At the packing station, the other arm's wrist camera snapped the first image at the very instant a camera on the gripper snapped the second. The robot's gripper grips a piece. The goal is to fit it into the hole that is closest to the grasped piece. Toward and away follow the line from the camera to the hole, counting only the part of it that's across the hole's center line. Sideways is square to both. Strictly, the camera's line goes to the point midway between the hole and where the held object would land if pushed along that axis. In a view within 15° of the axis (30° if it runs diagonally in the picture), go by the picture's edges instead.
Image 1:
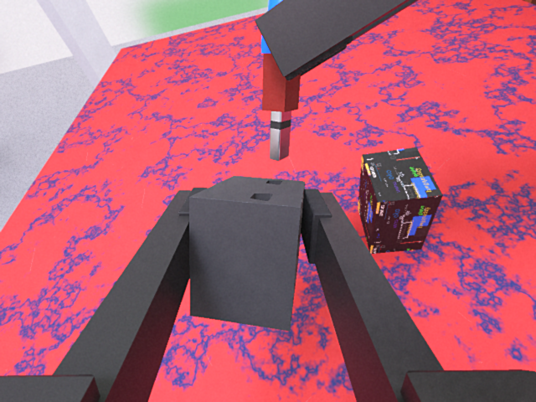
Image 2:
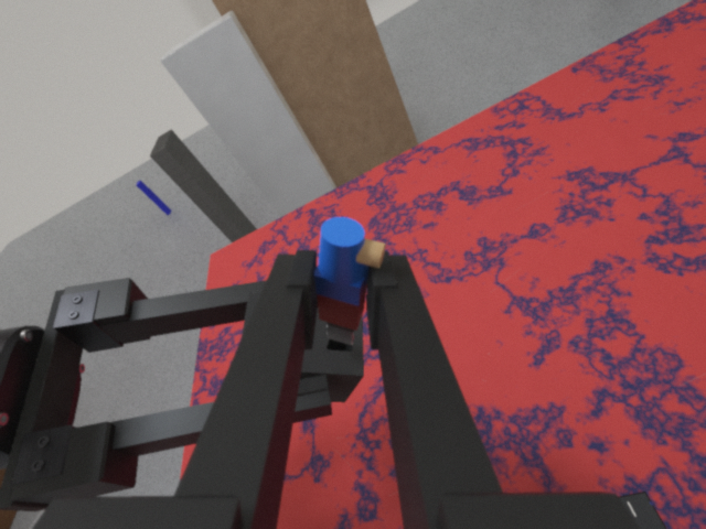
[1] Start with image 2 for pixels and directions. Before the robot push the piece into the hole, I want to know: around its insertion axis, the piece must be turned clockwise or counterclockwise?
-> Counterclockwise
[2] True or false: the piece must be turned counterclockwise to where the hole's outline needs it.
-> True
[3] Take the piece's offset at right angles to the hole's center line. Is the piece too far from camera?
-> No
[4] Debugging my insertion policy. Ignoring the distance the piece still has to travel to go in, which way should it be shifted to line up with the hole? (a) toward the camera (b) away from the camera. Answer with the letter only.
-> b
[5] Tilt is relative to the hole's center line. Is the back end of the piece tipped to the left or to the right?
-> left
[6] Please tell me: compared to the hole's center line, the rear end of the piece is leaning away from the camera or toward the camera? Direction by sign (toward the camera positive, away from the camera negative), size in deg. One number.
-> 4
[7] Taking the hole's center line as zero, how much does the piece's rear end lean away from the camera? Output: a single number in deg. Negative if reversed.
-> -4
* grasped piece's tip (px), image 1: x=278, y=157
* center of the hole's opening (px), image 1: x=274, y=182
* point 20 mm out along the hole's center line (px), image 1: x=277, y=137
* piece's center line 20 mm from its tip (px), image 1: x=280, y=110
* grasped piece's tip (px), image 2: x=341, y=336
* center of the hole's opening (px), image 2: x=340, y=343
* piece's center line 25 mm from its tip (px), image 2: x=342, y=307
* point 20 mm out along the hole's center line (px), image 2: x=349, y=324
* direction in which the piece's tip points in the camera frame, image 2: [-0.03, 0.57, 0.82]
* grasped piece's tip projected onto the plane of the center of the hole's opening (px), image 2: x=337, y=346
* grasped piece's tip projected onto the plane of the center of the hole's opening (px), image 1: x=276, y=182
